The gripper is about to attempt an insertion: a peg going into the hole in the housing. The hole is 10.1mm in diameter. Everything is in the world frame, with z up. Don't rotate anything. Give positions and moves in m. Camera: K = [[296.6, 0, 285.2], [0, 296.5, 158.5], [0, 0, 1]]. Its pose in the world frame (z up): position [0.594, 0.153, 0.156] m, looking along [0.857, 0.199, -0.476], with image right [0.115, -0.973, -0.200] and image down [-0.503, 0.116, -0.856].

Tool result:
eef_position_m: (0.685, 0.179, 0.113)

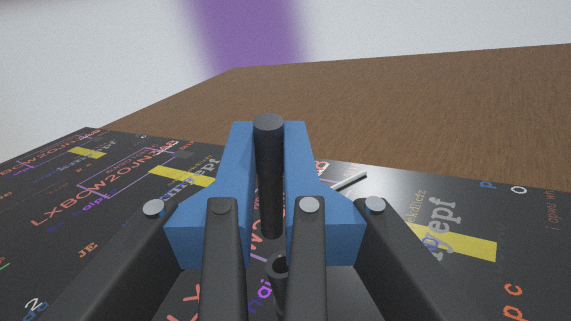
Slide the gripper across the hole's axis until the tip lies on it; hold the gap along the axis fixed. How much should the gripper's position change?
(0.000, 0.000, 0.000)
